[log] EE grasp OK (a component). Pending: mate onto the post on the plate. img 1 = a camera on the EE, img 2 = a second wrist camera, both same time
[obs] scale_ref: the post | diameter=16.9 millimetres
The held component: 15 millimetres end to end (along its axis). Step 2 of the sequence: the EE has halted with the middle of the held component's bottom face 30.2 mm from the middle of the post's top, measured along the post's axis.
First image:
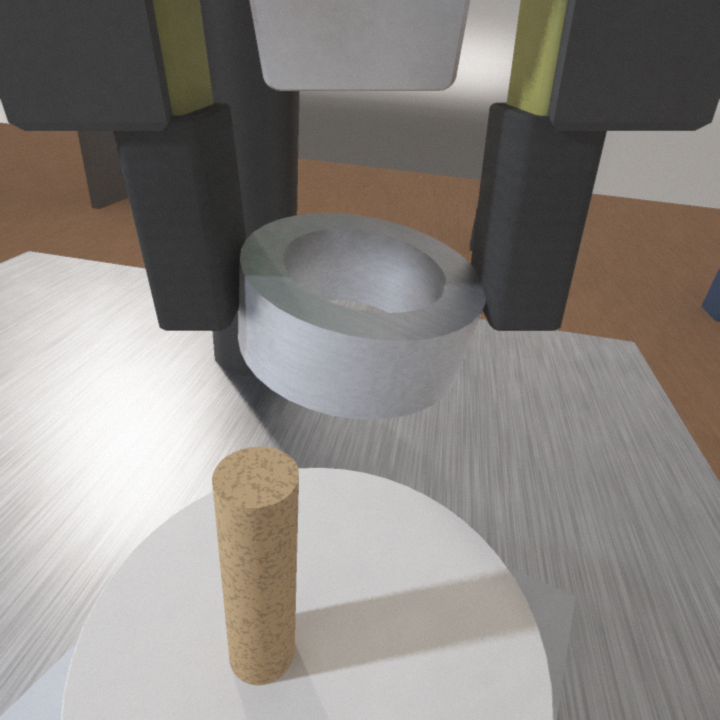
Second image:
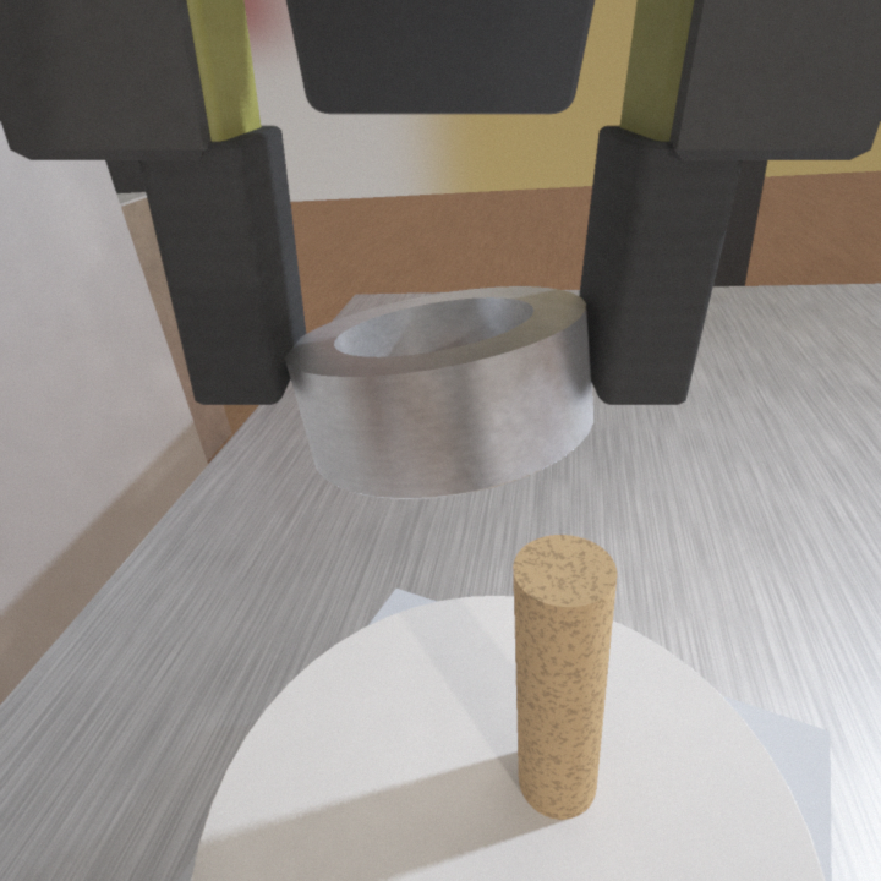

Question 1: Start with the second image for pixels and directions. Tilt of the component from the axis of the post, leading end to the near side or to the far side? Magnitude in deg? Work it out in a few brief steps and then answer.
Leading end at [451, 428]
10 mm back along its center line: [439, 358]
If it were straight, that would be at [445, 361]
The difference has a component of 4.0 px to the far side
At about 3.32 px/mm, that's 4.0 / 3.32 = 1.2 mm
Its top leans asin(1.2 / 10) = 7° that way, so its leading end points to the near side
Answer: Near side, 7 deg

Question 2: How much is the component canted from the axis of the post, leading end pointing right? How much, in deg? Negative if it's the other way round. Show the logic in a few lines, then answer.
Leading end at [451, 428]
10 mm back along its center line: [439, 358]
If it were straight, that would be at [445, 361]
The difference has a component of 7.5 px left
At about 7.68 px/mm, that's 7.5 / 7.68 = 1.0 mm
Its top leans asin(1.0 / 10) = 6° that way, so its leading end points right
Answer: 6

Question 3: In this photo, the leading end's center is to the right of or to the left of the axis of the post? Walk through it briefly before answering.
Leading end at [451, 428], post at [564, 568]
Gap along the axis ≈ 30.2 mm
Pushed straight on, it lands at [464, 586]
Its miss has a component of 100.0 px left
Scale that way ≈ 6.13 px/mm
Offset = 100.0 / 6.13 = 16.3 mm
Answer: Left

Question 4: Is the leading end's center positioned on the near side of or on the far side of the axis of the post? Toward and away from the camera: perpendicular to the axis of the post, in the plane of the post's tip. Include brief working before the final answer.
The second image: leading end at [451, 428], post at [564, 568]
The first image: leading end at [351, 340], post at [256, 475]
Let g be the gap along the axis, d the offset away from the second image's camera, and s the offset to the right in the second image
s ≈ -16.3 mm
In the second image it looks 17.7 mm out along the axis: 0.72 g + 0.69 d + 0.07 s = 17.7
In the first image it looks 21.4 mm out along the axis: 0.72 g - 0.67 d + 0.19 s = 21.4
Solving: g = 30.2 mm, d = -4.2 mm
Answer: Near side
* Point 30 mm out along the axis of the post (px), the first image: [251, 343]
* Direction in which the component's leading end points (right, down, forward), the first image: [-0.17, 0.77, 0.62]
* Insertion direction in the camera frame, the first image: [-0.08, 0.85, 0.52]
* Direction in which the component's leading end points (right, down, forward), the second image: [0.17, 0.90, 0.41]
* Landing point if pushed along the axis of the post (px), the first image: [340, 470]

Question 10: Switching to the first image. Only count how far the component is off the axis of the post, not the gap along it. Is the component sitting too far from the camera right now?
Yes

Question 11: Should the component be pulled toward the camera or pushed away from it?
pulled

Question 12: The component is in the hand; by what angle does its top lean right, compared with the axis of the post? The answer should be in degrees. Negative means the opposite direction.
4

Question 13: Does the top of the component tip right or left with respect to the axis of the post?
Right
